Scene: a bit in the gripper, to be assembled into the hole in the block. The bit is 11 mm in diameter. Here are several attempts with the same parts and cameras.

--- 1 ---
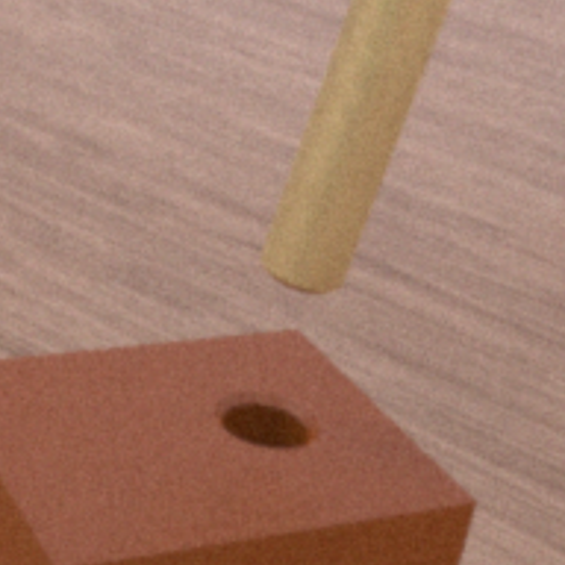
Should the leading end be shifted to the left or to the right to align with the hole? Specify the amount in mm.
left, 0.3 mm

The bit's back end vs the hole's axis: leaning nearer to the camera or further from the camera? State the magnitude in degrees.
further, 3°

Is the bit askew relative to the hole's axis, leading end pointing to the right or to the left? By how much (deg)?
left, 8°

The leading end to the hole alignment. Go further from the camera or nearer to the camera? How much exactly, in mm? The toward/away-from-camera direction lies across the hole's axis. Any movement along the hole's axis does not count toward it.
nearer, 3.1 mm

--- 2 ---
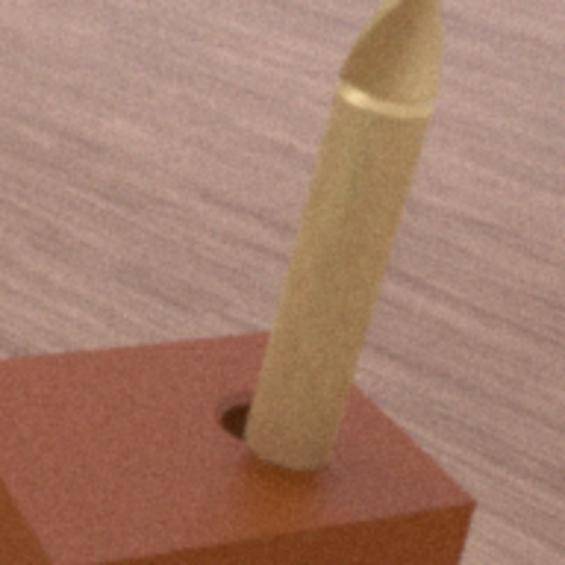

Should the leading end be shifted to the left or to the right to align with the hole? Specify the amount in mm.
left, 3.2 mm

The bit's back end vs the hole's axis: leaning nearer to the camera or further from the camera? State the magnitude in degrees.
nearer, 2°

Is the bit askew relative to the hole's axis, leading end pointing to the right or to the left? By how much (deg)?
left, 3°

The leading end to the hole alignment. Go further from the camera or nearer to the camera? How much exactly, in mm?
further, 7.7 mm

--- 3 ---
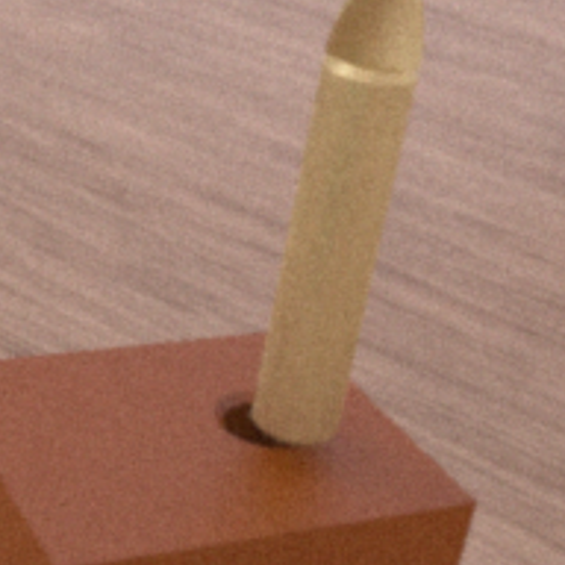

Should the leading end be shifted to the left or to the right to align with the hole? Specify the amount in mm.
left, 3.5 mm

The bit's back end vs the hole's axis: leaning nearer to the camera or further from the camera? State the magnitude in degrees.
0°

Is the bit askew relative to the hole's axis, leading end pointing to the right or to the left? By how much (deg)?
0°

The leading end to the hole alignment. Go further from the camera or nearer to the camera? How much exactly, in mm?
further, 3.8 mm

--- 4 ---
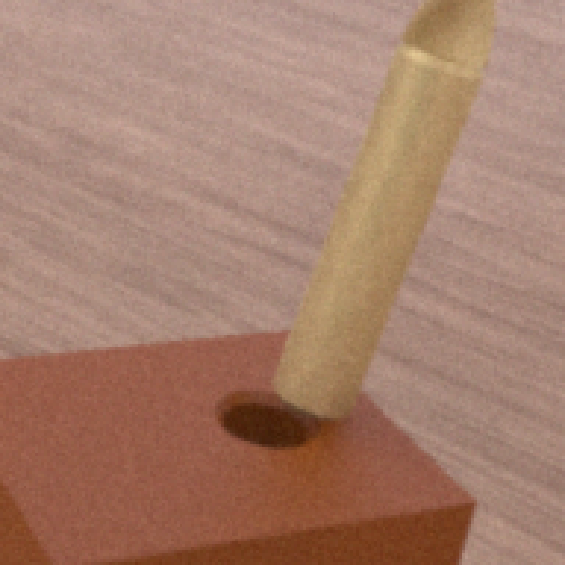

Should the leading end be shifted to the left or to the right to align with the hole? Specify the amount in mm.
left, 5.0 mm

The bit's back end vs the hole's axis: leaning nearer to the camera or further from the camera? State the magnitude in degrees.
further, 6°

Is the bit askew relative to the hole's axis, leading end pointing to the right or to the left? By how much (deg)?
left, 8°

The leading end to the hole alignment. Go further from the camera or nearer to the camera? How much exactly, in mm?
nearer, 5.0 mm

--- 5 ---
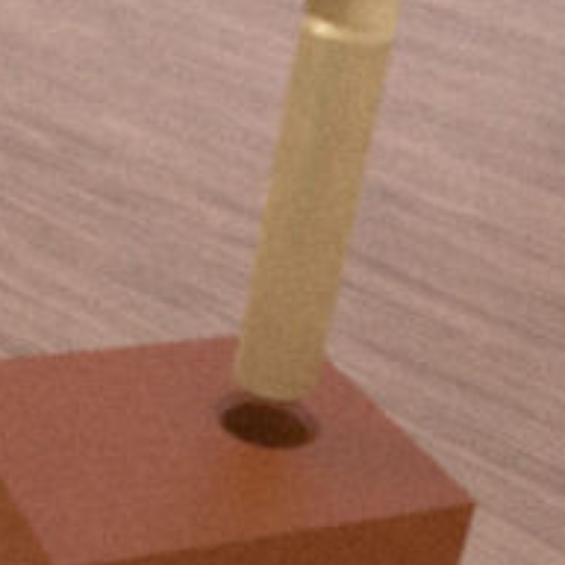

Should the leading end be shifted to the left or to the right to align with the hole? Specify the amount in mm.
0.0 mm

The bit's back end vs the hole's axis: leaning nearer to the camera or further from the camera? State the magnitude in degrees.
0°

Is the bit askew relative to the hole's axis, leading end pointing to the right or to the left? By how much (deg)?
0°

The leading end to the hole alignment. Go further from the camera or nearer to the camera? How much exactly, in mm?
0.0 mm

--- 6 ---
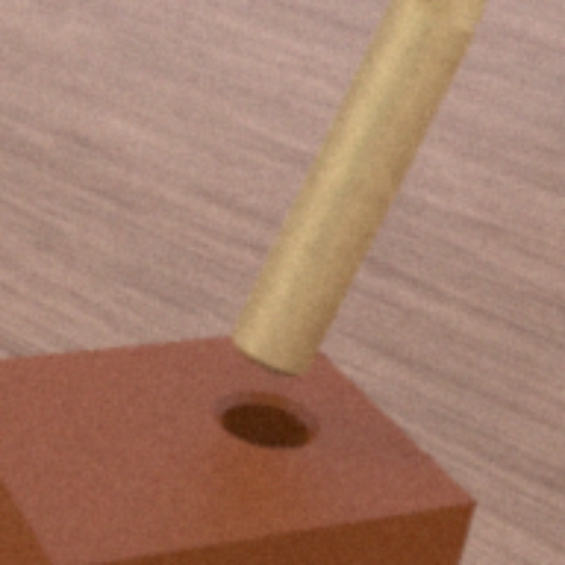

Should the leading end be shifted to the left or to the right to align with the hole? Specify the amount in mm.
right, 1.6 mm

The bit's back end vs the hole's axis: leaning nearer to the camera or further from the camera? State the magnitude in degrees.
further, 11°

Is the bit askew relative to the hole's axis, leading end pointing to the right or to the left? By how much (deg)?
left, 14°

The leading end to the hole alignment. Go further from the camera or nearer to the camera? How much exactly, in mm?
nearer, 1.5 mm

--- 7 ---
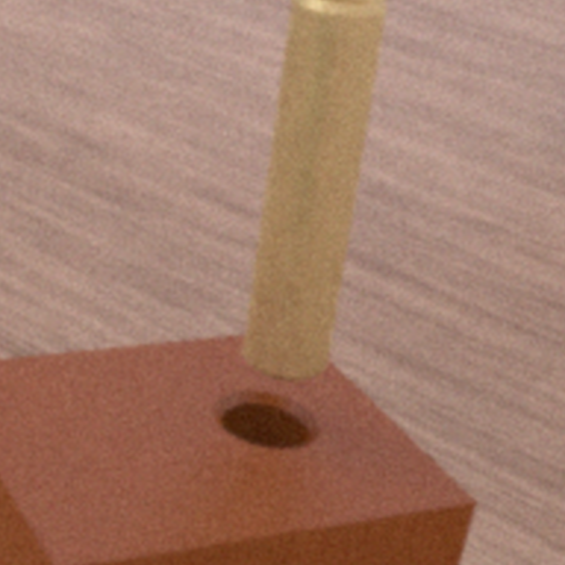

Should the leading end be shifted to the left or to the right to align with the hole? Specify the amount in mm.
left, 0.8 mm

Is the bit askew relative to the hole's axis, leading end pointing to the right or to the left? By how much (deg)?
right, 3°

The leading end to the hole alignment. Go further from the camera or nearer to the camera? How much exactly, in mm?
nearer, 1.6 mm

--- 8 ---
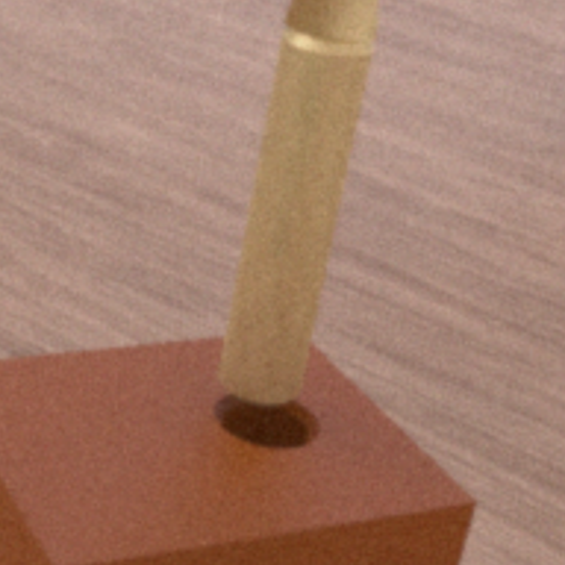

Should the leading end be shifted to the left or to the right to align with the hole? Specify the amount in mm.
right, 1.9 mm

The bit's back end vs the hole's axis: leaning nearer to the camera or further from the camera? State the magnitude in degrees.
0°

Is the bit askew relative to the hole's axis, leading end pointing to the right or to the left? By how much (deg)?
0°

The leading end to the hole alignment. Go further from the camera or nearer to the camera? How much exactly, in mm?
nearer, 3.6 mm
